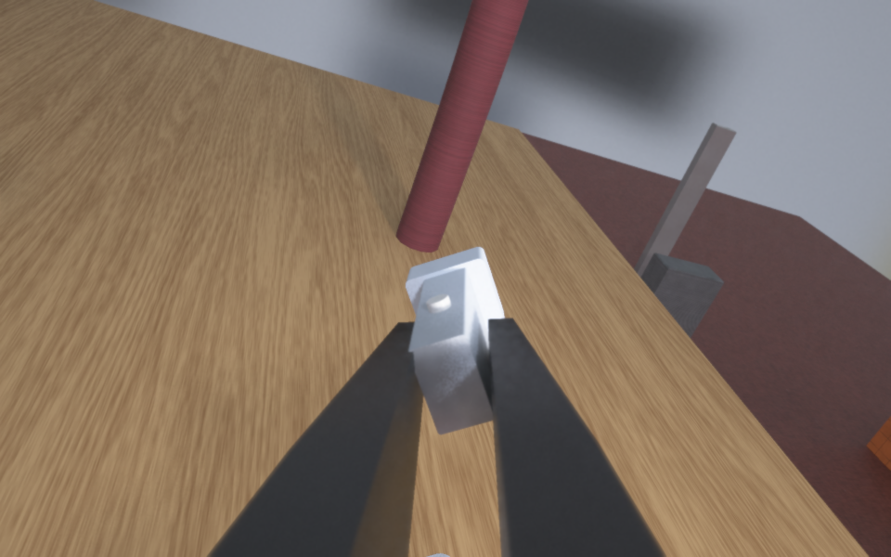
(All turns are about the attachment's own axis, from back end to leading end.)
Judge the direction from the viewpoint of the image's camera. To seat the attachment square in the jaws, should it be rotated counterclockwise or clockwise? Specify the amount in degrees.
clockwise, 15°
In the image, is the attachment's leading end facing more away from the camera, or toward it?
away
